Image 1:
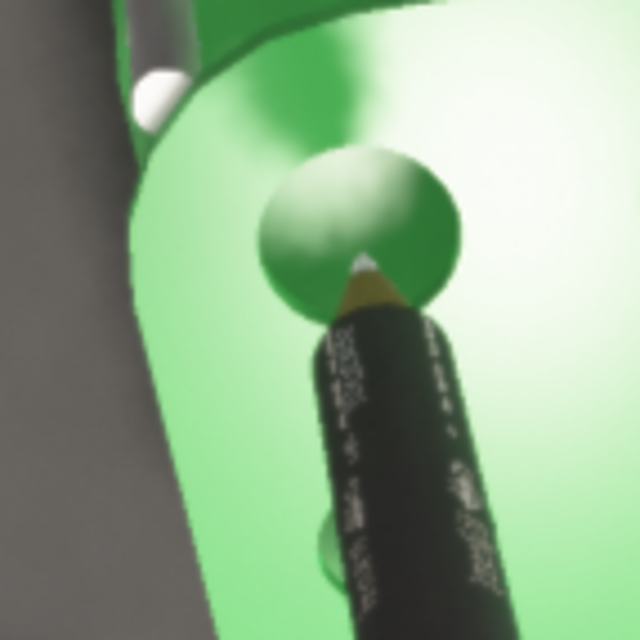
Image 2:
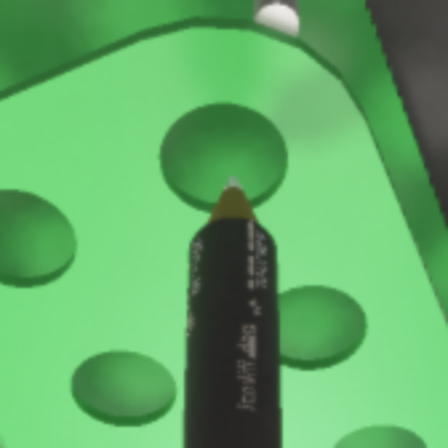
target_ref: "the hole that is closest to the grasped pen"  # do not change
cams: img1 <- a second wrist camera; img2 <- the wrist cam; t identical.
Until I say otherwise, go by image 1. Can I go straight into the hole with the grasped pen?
Yes. It's lined up and straight, so guide it straight in.
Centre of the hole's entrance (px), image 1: [361, 242]
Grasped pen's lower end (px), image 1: [362, 260]
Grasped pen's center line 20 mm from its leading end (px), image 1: [395, 429]
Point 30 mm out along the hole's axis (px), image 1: [411, 498]
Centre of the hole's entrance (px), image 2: [223, 161]
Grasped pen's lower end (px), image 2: [233, 179]
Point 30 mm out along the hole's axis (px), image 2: [221, 339]
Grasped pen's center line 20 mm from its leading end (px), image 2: [232, 297]
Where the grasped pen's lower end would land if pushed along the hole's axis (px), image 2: [233, 155]
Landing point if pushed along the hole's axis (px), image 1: [355, 226]

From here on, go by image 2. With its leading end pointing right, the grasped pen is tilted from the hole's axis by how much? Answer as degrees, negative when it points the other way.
0
